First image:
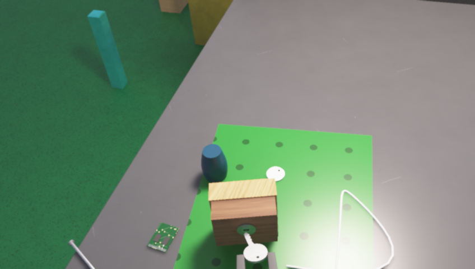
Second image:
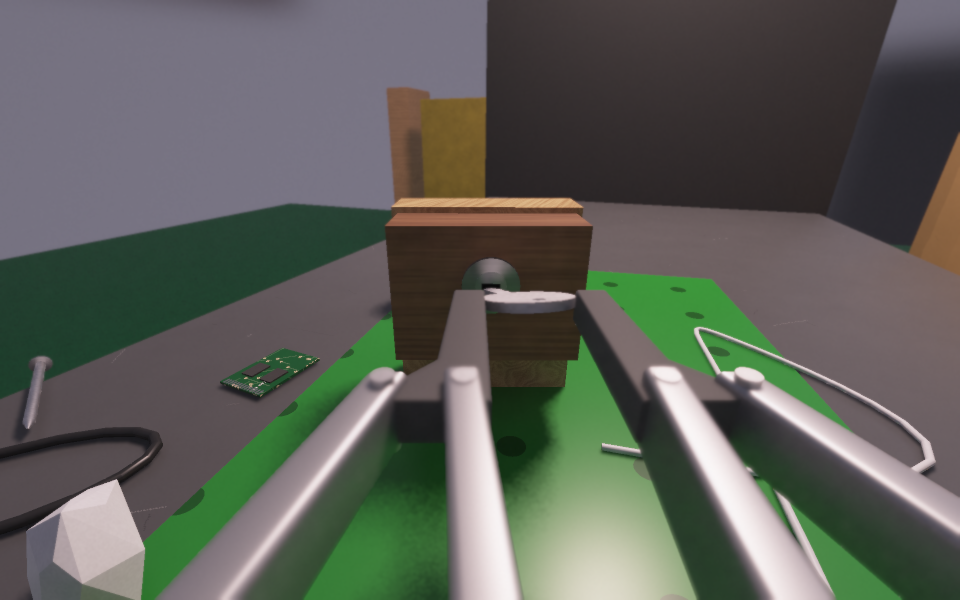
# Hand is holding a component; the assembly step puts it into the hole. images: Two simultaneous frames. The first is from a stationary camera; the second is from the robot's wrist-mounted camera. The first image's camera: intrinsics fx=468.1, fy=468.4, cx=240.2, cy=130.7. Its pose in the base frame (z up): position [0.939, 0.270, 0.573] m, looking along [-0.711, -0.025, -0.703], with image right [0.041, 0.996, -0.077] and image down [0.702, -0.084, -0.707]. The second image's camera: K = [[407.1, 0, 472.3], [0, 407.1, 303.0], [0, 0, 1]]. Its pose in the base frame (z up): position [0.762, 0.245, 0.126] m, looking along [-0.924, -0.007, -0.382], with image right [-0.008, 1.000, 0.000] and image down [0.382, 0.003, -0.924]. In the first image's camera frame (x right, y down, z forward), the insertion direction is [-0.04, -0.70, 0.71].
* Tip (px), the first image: (245, 232)
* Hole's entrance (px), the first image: (246, 230)
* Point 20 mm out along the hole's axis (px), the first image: (247, 243)
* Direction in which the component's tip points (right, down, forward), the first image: [-0.29, -0.44, 0.85]
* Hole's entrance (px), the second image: (490, 286)
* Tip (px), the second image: (489, 290)
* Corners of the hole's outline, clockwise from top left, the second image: (481, 283), (500, 283), (500, 290), (481, 290)
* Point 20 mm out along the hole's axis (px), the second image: (492, 305)
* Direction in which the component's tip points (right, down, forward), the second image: [-0.27, -0.11, 0.96]
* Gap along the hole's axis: 4.2 mm
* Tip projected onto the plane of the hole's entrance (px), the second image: (489, 287)
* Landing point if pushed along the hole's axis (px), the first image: (245, 230)

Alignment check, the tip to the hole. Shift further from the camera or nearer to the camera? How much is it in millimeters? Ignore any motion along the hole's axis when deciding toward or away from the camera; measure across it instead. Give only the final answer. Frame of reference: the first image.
Nearer, 0.2 mm

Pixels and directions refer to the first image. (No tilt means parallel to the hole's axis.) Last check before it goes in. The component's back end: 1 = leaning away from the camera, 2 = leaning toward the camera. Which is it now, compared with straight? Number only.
2

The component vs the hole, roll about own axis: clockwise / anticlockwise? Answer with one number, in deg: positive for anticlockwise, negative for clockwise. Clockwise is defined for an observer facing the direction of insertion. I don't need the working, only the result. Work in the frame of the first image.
0.0

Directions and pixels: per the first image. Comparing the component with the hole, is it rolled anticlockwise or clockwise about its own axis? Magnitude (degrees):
0.0°

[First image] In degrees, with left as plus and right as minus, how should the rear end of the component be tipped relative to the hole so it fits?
+15.2°
